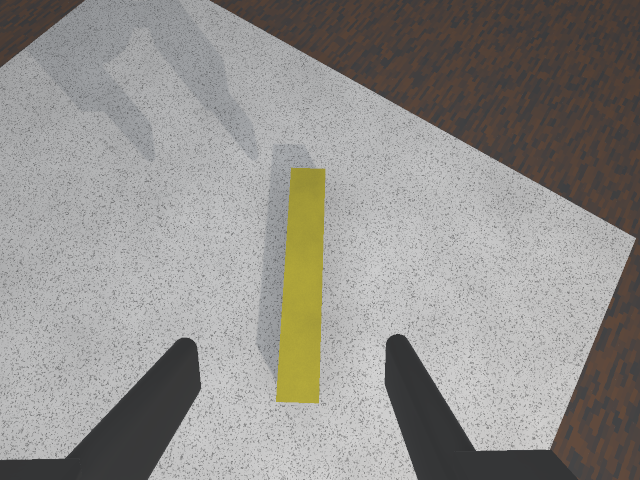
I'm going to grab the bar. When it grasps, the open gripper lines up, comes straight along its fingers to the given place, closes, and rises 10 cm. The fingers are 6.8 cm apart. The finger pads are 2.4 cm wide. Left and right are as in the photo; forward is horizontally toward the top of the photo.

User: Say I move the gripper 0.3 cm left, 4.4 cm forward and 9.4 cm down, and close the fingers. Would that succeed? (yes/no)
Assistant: yes
